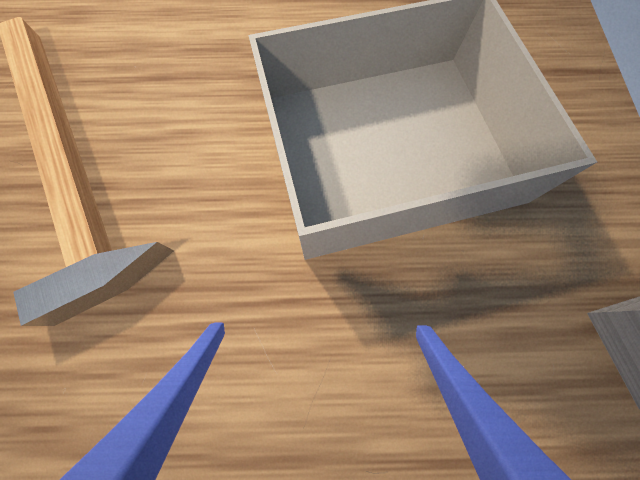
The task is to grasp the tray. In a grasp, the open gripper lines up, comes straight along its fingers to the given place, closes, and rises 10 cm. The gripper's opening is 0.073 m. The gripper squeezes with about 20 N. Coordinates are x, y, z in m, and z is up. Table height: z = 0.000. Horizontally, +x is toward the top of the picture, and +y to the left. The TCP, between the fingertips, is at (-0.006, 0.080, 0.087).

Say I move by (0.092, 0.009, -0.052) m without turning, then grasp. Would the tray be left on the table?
No.

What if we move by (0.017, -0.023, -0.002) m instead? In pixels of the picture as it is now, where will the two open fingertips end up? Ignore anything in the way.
(287, 283) and (467, 285)

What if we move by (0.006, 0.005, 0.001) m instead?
(210, 313) and (401, 315)
